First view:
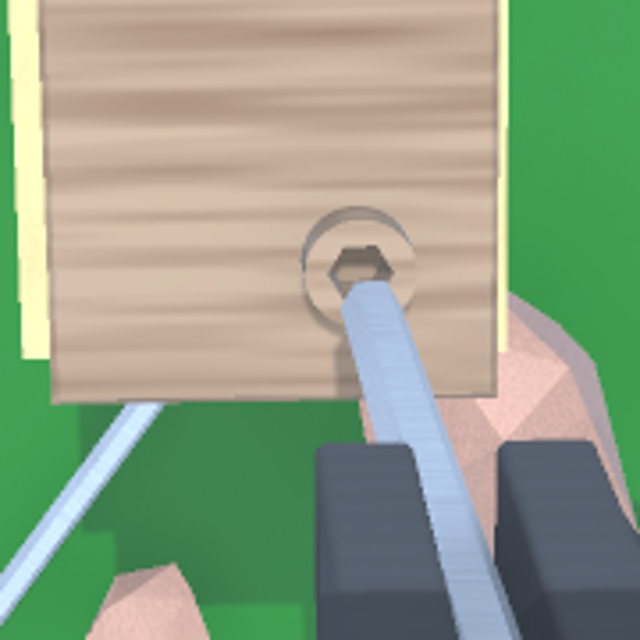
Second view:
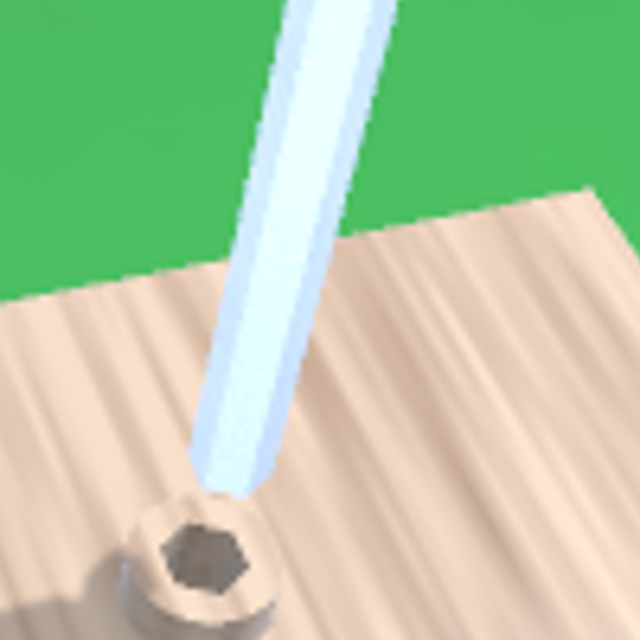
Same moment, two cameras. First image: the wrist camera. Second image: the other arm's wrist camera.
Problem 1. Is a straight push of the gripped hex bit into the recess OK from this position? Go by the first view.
Yes. It's lined up and straight, so push it straight in.
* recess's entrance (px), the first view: (360, 273)
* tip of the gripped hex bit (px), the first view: (370, 305)
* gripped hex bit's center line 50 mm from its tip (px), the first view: (449, 555)
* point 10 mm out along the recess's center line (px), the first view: (370, 308)
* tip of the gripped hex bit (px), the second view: (228, 467)
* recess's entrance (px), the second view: (204, 558)
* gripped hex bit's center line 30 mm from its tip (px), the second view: (309, 137)
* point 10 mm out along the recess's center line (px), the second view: (225, 468)
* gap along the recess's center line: 10 mm
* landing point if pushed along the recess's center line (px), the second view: (207, 557)
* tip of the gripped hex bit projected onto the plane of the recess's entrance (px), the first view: (360, 271)
